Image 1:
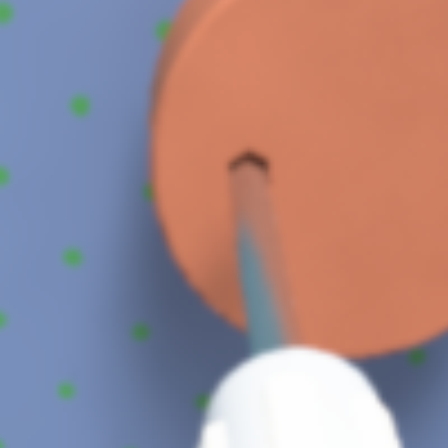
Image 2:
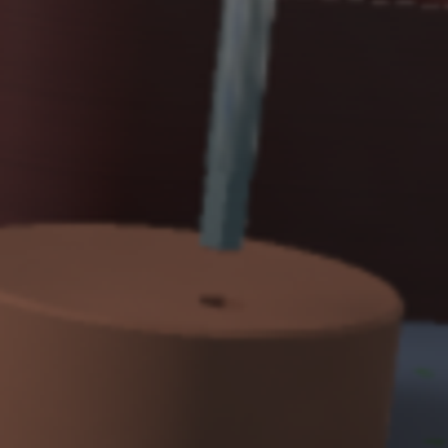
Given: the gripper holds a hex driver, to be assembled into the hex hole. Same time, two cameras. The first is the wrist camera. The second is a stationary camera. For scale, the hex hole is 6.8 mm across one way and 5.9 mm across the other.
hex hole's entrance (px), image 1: (249, 173)
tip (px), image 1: (247, 181)
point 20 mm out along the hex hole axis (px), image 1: (259, 224)
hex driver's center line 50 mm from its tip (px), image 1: (274, 334)
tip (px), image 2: (221, 248)
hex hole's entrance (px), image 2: (222, 302)
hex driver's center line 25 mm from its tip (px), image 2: (243, 49)
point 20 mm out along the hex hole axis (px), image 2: (240, 146)
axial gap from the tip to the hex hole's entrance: 7.3 mm
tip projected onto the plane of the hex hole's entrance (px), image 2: (214, 304)
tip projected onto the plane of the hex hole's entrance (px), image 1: (243, 163)
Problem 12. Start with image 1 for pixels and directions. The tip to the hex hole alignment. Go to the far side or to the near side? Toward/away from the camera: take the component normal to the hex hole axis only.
far side
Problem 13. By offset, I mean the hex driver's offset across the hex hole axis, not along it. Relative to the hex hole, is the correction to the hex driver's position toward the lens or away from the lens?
Away from the lens
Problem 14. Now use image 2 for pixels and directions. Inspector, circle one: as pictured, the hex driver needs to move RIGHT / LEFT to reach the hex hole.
Right
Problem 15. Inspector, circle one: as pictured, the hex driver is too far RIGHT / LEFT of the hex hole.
Left
